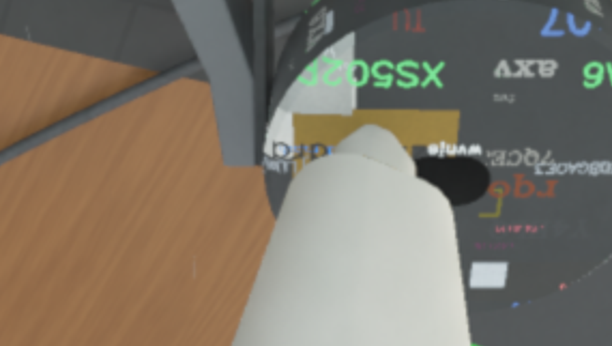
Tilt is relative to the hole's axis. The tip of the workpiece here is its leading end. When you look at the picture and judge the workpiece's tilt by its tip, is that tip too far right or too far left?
The tip is too far right.
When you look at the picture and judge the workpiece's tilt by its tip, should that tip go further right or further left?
The tip should go further left.
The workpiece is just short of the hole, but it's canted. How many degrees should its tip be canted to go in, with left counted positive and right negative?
+4°
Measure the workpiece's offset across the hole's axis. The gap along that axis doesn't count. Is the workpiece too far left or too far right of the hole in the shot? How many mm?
Left, 10.4 mm
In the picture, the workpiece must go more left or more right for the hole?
More right
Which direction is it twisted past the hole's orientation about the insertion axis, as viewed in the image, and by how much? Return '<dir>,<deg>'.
clockwise,25
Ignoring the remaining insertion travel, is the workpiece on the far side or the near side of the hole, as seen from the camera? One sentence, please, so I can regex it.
It is on the near side.
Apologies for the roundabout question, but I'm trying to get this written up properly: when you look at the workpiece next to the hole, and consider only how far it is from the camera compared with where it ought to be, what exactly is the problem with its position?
It's too close to the camera
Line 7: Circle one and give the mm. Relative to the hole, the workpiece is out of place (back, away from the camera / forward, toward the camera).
Forward, toward the camera, 10.1 mm
